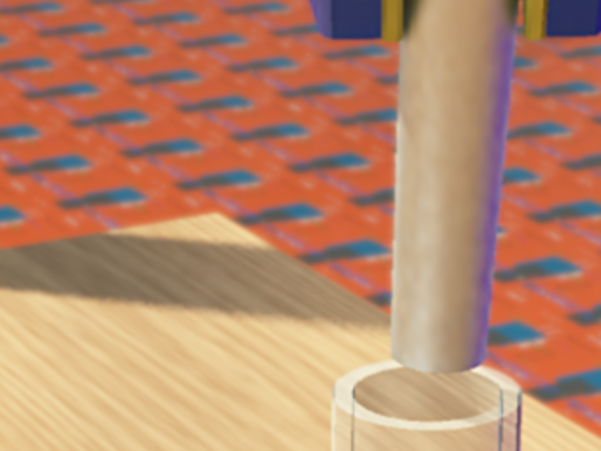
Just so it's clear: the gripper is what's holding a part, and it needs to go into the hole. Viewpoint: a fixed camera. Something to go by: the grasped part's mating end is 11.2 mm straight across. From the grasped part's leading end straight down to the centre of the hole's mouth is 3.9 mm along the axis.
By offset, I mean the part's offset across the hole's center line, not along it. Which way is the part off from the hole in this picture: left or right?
right

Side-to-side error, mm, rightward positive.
0.9 mm

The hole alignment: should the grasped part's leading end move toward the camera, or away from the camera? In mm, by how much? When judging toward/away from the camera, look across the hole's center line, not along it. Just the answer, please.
Away, 0.2 mm

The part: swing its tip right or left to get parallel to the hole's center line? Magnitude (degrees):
Right, 2.1 deg

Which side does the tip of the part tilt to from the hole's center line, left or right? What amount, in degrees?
Left, 2.1 deg

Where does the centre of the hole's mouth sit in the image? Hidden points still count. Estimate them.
(427, 392)

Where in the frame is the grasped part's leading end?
(438, 355)

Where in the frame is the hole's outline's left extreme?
(352, 391)

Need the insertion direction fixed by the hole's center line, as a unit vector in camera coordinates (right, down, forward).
[-0.03, 0.96, 0.26]

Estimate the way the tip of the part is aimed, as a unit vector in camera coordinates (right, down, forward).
[-0.07, 0.96, 0.26]

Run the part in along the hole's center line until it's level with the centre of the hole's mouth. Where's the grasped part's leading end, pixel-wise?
(437, 393)

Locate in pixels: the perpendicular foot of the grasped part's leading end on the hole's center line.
(428, 354)

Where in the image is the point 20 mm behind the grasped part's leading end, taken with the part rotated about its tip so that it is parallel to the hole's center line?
(442, 150)
